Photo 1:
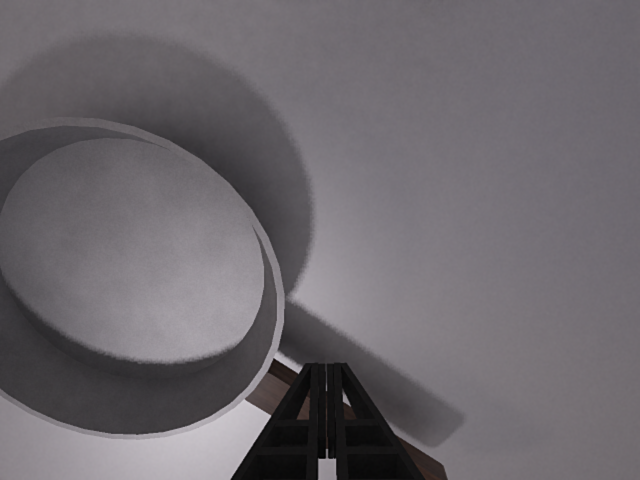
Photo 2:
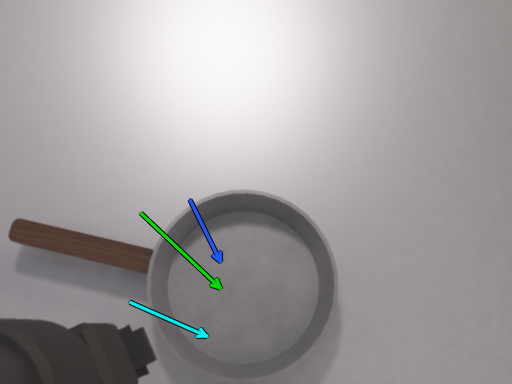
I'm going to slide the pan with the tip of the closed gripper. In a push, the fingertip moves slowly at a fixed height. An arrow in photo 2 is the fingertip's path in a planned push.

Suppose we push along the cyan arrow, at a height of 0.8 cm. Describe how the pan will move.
It slides, and turns counterclockwise by about 30° (seen from above).
